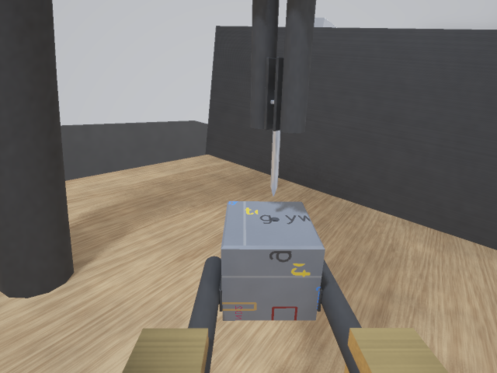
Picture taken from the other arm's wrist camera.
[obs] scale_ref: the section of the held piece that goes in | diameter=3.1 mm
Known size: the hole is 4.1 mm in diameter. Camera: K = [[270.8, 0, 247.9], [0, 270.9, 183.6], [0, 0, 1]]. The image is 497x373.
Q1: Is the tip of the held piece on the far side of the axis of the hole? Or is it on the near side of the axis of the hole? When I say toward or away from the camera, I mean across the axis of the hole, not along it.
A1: far side

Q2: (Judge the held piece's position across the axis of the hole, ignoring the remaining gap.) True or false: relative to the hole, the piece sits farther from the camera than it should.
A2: True

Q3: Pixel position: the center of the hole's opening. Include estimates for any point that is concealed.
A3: [274, 219]

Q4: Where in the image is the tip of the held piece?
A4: [273, 196]

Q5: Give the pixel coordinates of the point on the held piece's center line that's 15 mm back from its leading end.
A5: [275, 163]

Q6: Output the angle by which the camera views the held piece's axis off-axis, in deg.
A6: 67

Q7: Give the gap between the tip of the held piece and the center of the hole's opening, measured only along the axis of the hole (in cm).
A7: 0.9

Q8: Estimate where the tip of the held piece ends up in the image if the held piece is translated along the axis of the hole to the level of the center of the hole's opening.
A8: [272, 214]

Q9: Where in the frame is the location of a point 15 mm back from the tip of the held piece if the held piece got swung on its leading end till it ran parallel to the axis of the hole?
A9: [275, 163]

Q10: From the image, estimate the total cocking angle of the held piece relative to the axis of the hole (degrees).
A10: 0
